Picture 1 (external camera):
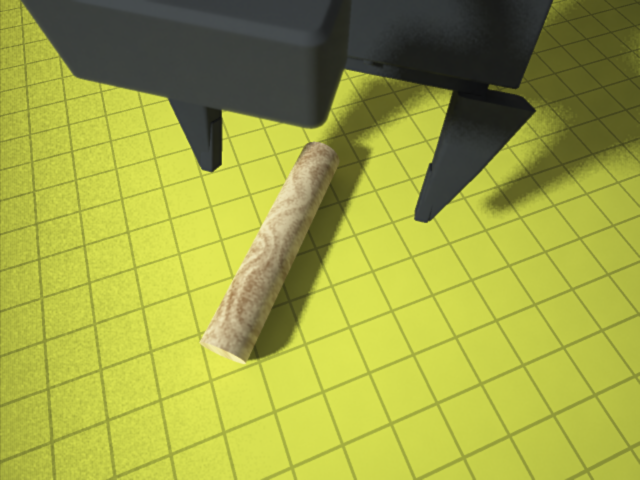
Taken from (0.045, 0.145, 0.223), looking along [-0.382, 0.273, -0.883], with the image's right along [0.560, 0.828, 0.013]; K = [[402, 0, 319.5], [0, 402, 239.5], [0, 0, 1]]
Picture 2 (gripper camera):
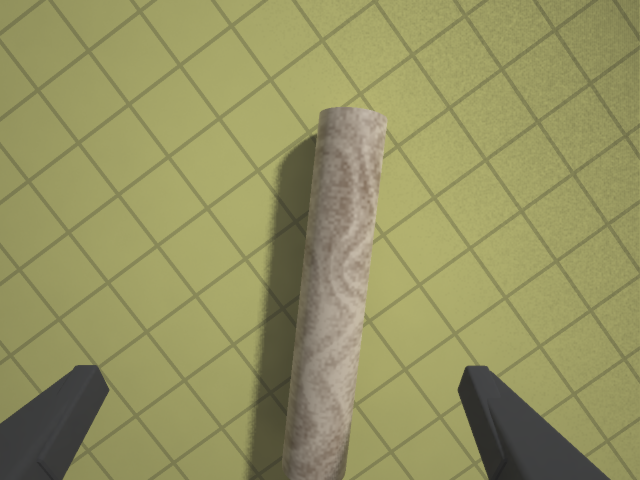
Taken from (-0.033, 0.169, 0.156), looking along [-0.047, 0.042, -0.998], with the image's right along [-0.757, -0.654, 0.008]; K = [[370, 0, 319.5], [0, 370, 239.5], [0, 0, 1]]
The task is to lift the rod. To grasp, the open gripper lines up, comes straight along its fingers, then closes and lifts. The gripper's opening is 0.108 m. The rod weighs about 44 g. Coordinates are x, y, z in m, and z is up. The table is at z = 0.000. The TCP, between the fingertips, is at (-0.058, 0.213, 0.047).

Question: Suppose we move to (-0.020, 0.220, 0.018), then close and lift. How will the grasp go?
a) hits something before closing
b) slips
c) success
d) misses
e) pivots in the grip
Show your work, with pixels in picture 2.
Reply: Open fingertips: (56, 295) and (343, 296)
Their height above the table: 0.018 m
Way in: a finger hits the rod at (346, 327).
Answer: a

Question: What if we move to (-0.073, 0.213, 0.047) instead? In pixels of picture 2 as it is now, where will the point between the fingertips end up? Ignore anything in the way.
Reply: (322, 410)

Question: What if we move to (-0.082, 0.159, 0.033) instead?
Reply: (445, 287)

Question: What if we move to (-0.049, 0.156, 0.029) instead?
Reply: (376, 216)

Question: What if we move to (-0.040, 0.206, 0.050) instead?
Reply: (251, 328)

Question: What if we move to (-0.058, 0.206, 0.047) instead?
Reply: (297, 362)

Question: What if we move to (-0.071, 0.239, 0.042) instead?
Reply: (263, 459)

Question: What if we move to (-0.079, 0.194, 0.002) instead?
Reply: (359, 332)

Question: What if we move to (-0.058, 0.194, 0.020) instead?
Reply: (321, 310)
